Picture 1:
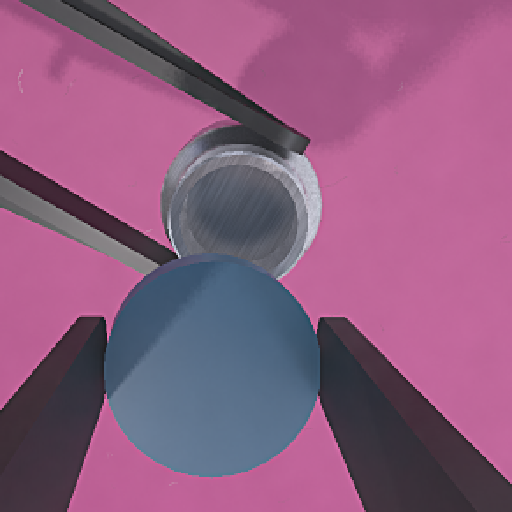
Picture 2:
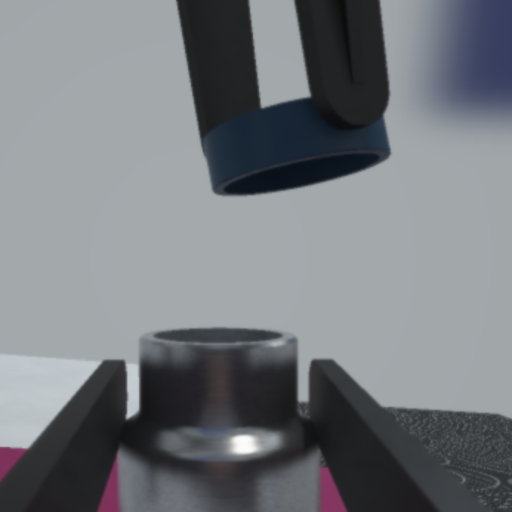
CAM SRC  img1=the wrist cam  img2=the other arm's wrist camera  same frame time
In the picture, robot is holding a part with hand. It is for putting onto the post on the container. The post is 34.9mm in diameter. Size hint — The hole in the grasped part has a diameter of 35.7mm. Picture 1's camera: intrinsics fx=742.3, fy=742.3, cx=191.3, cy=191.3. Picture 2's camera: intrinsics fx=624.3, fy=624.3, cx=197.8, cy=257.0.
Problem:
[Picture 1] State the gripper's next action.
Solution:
Swing the part's rear end 6° left and 8° to the far side, pivoting on its leading end. Move the part 2.8 mm right and 19.3 mm to the near side. Then push it straight on.
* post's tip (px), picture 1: (238, 223)
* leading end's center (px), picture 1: (209, 353)
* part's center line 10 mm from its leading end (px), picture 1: (212, 367)
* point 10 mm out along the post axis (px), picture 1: (237, 232)
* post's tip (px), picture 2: (217, 334)
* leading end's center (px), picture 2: (300, 175)
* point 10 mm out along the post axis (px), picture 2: (217, 289)
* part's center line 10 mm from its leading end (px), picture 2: (291, 132)
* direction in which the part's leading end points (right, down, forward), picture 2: [0.18, 0.98, -0.06]
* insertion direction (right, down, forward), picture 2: [0.00, 1.00, -0.01]
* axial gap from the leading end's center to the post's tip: 35.7 mm
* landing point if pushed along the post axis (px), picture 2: (301, 332)
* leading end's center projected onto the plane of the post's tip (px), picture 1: (217, 296)
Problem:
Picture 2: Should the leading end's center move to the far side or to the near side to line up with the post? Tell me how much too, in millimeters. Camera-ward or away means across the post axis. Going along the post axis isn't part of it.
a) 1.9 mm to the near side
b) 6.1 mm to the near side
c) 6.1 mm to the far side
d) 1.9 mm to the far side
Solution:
b
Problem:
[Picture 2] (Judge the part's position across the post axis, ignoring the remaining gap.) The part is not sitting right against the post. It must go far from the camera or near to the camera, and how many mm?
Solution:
Near to the camera, by 6.1 mm.
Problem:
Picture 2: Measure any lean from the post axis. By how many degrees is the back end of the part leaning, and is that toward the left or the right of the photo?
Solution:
10°, toward the left.
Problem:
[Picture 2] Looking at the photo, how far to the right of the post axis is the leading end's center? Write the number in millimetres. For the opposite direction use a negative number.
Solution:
18.5
